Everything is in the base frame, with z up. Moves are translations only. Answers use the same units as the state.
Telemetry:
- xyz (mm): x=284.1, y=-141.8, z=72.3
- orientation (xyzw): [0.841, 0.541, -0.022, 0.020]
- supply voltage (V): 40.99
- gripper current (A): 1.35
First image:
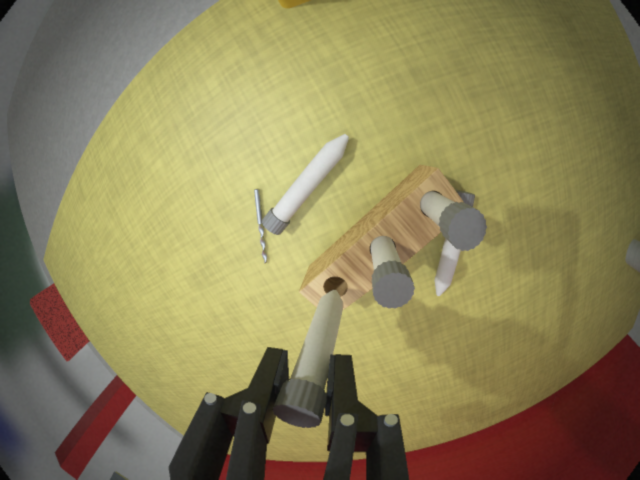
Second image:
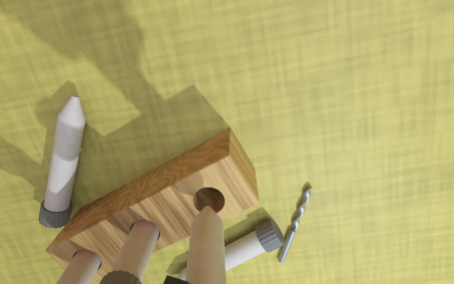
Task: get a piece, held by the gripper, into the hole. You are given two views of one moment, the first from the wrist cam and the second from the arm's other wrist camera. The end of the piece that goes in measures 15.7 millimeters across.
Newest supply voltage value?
40.99 V
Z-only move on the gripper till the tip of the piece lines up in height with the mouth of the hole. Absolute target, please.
x=284.1, y=-141.8, z=65.1
